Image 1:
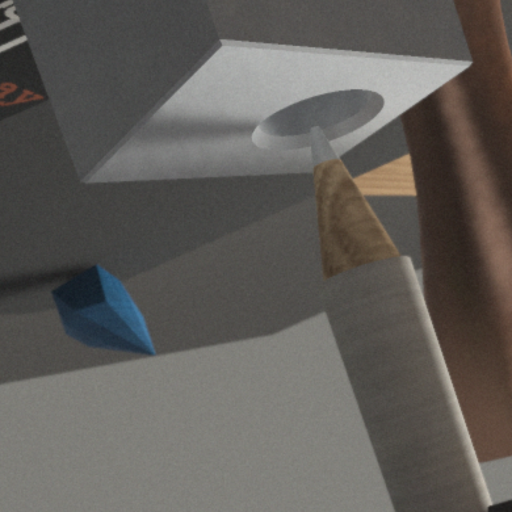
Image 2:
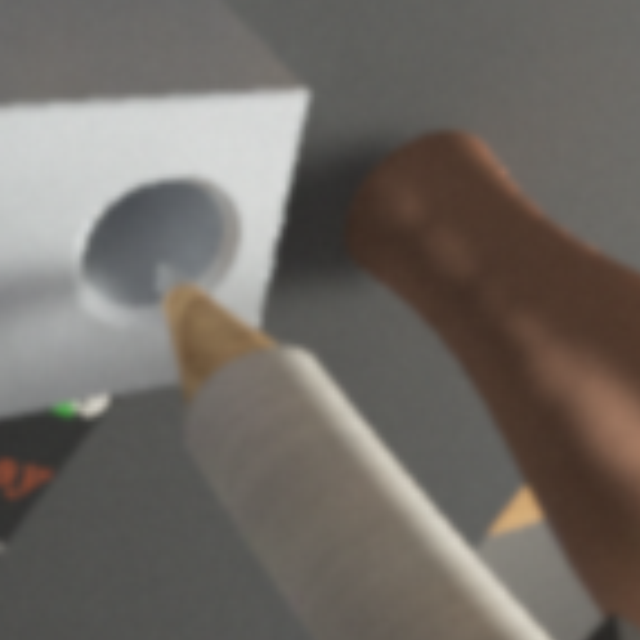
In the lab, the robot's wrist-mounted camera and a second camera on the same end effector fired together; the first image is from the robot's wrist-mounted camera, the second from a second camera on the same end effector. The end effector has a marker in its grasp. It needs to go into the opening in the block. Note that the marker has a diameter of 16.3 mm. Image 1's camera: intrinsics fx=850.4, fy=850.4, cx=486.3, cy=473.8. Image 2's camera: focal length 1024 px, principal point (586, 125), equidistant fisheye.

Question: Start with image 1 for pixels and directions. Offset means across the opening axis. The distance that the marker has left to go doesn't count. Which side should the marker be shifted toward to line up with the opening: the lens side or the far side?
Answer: the lens side
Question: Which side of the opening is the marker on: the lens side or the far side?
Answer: the far side
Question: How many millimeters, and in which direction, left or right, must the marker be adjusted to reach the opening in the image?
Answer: 1.0 mm, right
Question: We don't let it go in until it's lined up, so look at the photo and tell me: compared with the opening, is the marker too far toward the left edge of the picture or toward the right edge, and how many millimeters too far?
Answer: Toward the left edge, 1.0 mm
